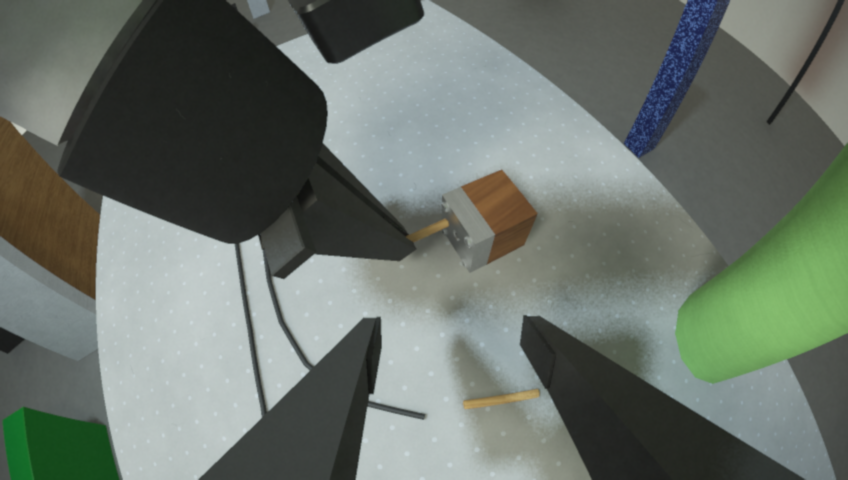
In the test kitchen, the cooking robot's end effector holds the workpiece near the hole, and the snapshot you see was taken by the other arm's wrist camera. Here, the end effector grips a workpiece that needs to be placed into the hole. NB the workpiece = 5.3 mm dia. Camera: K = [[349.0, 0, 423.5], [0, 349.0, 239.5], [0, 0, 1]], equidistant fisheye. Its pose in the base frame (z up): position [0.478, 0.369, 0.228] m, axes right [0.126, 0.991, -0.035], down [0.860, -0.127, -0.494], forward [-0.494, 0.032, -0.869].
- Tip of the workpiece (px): (447, 222)
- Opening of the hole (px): (456, 235)
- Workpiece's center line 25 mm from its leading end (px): (410, 238)
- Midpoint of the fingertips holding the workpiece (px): (403, 244)
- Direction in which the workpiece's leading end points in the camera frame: [0.89, -0.41, 0.20]
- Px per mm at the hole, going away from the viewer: 0.5
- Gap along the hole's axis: 1 mm
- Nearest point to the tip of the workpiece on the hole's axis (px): (454, 236)
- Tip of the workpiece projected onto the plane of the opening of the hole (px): (449, 221)
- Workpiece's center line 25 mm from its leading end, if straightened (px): (410, 238)

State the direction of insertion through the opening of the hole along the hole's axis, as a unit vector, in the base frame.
[-0.34, 0.94, 0.00]

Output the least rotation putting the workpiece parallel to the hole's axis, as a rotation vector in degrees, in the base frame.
[0, 0, 0]

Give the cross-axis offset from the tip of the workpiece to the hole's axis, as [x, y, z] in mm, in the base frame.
[8.6, 3.1, -3.6]

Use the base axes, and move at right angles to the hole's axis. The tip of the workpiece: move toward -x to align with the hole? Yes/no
No

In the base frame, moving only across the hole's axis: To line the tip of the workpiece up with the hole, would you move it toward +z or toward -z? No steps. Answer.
-z
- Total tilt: 0°
